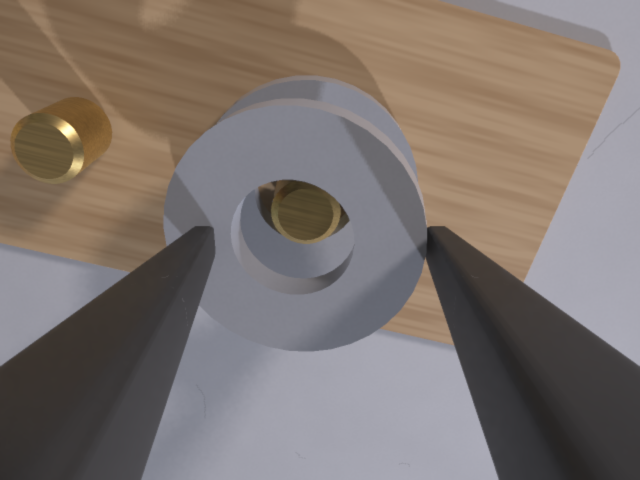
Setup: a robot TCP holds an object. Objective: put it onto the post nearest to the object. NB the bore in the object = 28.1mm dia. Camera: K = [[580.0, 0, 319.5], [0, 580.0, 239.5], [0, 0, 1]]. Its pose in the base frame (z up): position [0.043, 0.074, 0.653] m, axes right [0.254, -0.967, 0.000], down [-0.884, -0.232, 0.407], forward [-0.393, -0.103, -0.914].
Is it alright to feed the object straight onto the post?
Not yet. Swing the object's back end 8° right, pivoting on its leading end. Then push it straight on.
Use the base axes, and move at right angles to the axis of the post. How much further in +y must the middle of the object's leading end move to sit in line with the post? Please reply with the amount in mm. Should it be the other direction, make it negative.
-1.5
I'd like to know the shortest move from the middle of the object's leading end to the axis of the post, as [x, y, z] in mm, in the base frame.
[1.1, -1.5, 0.0]
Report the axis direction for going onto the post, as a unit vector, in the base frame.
[0.00, 0.00, -1.00]
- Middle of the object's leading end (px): x=298, y=225
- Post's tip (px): x=305, y=215
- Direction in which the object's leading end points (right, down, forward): [0.13, -0.40, 0.91]
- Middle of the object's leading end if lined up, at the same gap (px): x=305, y=222
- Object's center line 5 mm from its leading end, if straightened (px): x=297, y=234
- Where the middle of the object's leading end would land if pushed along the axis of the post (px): x=298, y=217
